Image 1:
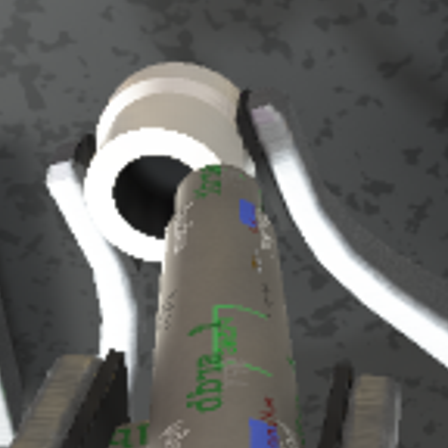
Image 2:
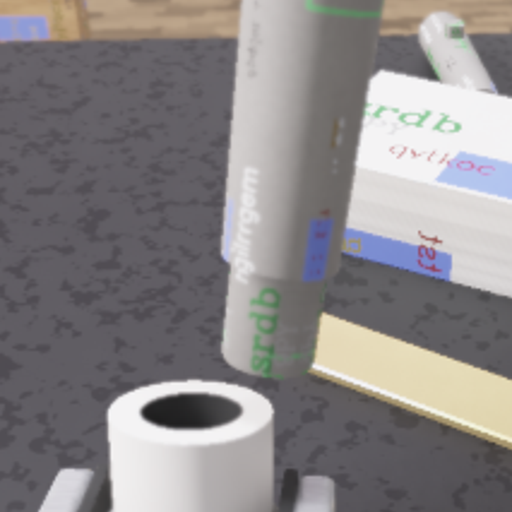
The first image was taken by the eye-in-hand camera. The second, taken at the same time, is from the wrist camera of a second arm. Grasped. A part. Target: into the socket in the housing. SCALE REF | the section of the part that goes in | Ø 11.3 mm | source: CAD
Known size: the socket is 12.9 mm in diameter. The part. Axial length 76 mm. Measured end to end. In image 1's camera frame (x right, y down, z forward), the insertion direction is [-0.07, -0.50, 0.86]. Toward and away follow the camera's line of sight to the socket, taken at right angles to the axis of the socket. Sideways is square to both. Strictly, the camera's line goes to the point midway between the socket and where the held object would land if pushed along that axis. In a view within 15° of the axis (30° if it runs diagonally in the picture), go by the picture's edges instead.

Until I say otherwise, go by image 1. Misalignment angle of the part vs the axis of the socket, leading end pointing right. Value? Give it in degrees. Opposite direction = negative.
-7
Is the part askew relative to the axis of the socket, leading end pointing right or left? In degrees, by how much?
7 deg left
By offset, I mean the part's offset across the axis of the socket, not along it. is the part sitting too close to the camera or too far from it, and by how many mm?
too close to the camera, 5.8 mm
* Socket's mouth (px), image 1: (160, 197)
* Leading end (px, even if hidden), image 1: (219, 201)
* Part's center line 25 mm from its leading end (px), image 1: (222, 291)
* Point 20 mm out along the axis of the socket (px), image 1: (135, 264)
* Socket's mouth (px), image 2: (191, 410)
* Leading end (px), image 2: (268, 359)
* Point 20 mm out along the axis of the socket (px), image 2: (186, 253)
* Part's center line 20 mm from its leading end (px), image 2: (288, 199)
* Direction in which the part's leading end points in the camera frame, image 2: [-0.17, 0.88, 0.45]
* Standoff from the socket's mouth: 7.2 mm
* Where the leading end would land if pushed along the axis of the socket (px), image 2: (268, 413)
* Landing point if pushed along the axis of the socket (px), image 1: (225, 178)
